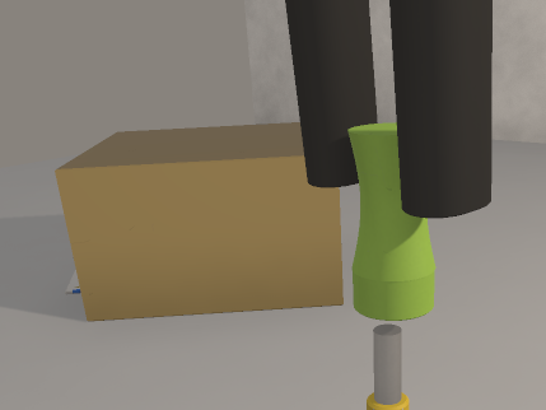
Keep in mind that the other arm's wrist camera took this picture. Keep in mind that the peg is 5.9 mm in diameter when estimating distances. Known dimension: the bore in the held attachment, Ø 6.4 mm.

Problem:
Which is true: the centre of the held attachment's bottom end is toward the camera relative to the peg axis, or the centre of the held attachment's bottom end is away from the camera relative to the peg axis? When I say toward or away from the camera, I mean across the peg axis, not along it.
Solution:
Away
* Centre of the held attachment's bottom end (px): (393,305)
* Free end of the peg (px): (387,329)
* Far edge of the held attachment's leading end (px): (393,291)
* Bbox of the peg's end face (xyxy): [373, 324, 401, 335]
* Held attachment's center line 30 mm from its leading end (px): (393,157)
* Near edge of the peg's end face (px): (387,335)
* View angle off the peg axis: 65.9°
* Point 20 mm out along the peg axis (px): (386,236)
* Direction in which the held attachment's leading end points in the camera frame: [0.04, 0.90, 0.43]
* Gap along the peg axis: 4.7 mm
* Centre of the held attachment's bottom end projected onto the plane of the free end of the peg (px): (393,326)
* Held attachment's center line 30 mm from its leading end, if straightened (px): (393,157)
